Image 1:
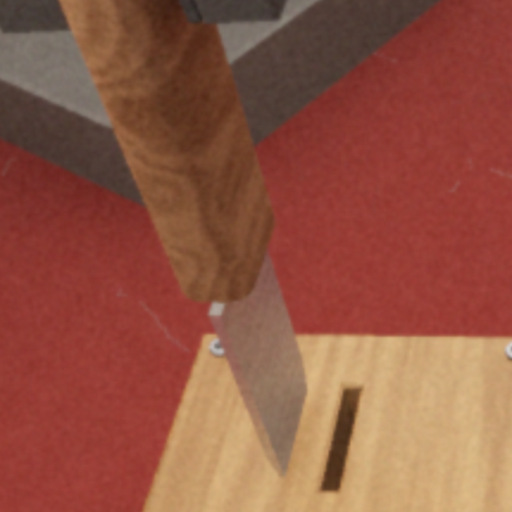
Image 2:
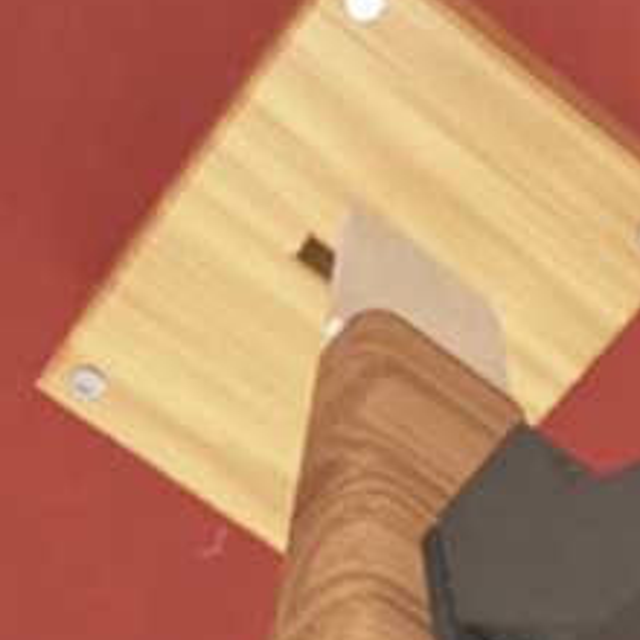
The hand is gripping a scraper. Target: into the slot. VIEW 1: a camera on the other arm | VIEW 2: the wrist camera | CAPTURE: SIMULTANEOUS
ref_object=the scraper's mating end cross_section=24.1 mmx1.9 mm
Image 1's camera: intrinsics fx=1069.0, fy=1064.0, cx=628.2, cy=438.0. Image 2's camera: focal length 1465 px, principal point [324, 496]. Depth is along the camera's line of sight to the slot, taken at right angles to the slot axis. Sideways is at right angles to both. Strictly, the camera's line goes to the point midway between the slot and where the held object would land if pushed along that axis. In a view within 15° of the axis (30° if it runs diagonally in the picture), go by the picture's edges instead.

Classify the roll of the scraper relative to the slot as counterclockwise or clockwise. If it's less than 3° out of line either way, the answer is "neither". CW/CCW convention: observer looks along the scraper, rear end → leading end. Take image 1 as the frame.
neither

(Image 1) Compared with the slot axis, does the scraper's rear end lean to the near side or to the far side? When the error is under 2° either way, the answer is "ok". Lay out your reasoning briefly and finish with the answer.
If it were straight, the scraper would be seen about 41° from end-on
It's seen about 40° from end-on
Its rear end leans 41 - 40 = 1° to the near side, so its leading end points to the far side
Answer: ok

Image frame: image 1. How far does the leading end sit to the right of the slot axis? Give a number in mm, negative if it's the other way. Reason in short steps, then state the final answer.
Leading end at [294, 432], slot at [340, 435]
Gap along the axis ≈ 0.8 mm
Pushed straight in, it lands at [295, 435]
Its miss has a component of 42.0 px left
Scale that way ≈ 5.2 px/mm
Offset = 42.0 / 5.2 = 8.1 mm
Answer: -8.1

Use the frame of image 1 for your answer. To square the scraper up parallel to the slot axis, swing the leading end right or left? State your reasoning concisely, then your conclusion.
Leading end at [294, 432]
50 mm back along its center line: [227, 246]
If it were straight, that would be at [215, 246]
The difference has a component of 11.2 px right
At about 6.47 px/mm, that's 11.2 / 6.47 = 1.7 mm
Its rear end leans asin(1.7 / 50) = 2° that way, so its leading end points left
Answer: Right

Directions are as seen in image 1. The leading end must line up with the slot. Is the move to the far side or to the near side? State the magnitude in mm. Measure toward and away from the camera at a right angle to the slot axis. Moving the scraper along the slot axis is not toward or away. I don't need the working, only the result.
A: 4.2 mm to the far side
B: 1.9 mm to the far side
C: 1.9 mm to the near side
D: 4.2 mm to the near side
D

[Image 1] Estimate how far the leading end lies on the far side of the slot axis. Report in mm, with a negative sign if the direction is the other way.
4.2

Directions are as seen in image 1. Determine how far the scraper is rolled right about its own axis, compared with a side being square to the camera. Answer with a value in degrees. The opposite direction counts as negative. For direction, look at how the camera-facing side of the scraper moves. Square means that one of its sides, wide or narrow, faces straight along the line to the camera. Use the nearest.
-26
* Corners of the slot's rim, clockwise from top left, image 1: [343, 385], [361, 385], [338, 489], [318, 489]
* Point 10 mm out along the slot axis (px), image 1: [329, 404]
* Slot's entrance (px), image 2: [380, 305]
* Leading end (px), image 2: [422, 254]
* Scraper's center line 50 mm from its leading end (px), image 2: [422, 405]
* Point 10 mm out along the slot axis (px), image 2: [379, 329]
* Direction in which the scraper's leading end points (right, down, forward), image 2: [0.06, -0.45, 0.89]
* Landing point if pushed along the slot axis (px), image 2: [422, 252]
